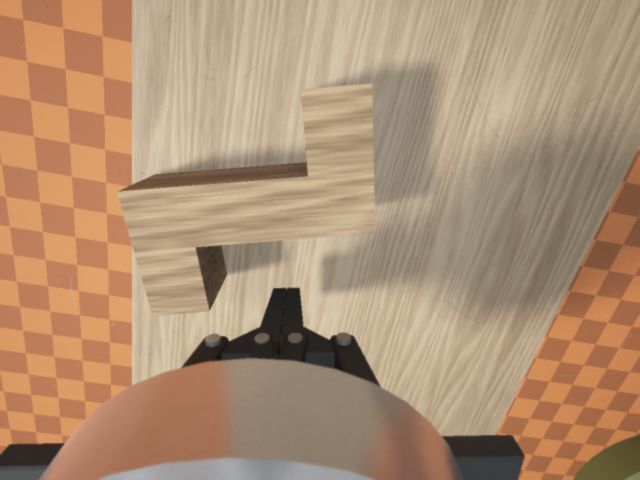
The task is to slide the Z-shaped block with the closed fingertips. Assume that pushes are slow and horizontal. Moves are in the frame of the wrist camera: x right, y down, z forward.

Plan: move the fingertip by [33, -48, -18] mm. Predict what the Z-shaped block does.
It slides, and turns counterclockwise by about 20° (seen from above).
